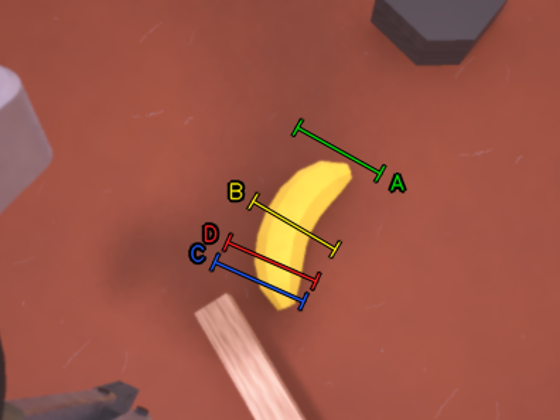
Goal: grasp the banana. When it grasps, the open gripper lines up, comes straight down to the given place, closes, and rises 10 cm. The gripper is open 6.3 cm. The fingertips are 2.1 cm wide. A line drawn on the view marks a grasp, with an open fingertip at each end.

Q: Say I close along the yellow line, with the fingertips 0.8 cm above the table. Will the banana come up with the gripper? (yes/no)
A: yes
